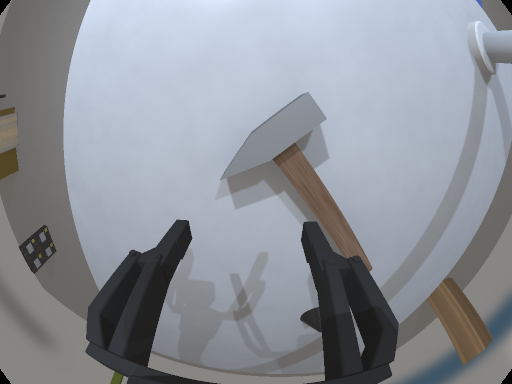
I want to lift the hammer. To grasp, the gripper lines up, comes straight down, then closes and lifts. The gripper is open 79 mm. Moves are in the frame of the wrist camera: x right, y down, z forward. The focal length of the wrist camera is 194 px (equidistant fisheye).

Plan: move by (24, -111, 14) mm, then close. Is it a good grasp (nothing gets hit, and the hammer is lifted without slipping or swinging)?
No

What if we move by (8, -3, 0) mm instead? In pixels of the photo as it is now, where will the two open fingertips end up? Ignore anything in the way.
(200, 225) and (312, 226)

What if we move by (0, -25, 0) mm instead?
(189, 194) and (302, 195)

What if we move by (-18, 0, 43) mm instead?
(187, 220) and (271, 222)
